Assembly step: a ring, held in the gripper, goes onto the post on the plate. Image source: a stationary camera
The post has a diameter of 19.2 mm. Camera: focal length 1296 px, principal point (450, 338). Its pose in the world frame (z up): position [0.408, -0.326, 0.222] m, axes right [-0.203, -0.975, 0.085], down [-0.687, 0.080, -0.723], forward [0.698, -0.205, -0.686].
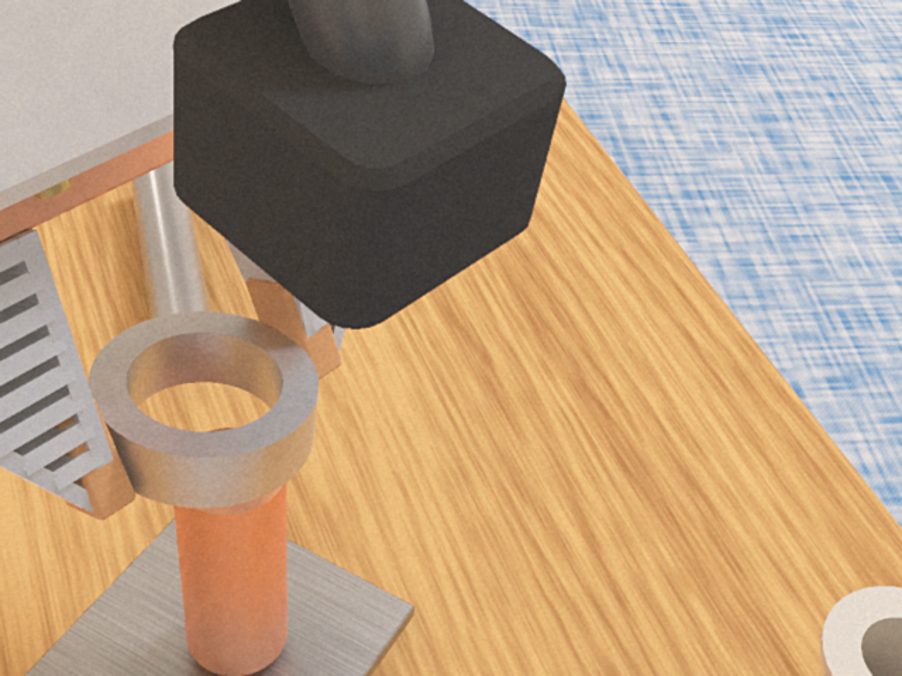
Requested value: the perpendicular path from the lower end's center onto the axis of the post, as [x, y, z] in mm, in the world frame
[-4.3, -3.6, 0.0]

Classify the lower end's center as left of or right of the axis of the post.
left

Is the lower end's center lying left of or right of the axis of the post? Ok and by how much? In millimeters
left, 3.7 mm

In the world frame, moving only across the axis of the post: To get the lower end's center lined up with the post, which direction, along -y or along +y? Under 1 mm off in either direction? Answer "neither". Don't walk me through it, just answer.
-y

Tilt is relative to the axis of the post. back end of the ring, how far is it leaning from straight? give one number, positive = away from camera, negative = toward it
+5°

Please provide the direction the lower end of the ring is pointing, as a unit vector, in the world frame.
[-0.09, 0.07, -0.99]

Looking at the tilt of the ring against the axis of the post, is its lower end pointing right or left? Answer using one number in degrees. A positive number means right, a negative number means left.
-4

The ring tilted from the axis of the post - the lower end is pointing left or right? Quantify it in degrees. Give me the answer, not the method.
left, 4°

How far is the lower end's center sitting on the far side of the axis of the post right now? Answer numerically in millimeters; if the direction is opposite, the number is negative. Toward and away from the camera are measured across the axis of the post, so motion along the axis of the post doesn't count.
4.2

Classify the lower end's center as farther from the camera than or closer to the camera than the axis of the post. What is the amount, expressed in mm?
farther, 4.2 mm

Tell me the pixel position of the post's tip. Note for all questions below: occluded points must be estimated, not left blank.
(228, 461)

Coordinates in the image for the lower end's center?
(204, 430)

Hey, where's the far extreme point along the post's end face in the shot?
(226, 428)

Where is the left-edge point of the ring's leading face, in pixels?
(90, 432)

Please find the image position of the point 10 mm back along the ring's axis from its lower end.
(205, 384)

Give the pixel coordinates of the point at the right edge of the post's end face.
(274, 458)

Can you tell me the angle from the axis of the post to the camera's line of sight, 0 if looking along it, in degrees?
41°

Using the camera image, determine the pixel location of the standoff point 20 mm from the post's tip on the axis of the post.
(224, 377)

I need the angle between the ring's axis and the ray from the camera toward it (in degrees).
48°

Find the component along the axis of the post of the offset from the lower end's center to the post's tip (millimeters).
3.5 mm

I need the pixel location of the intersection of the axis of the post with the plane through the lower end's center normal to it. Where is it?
(227, 447)

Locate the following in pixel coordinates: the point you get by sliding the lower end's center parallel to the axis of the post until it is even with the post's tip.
(205, 444)
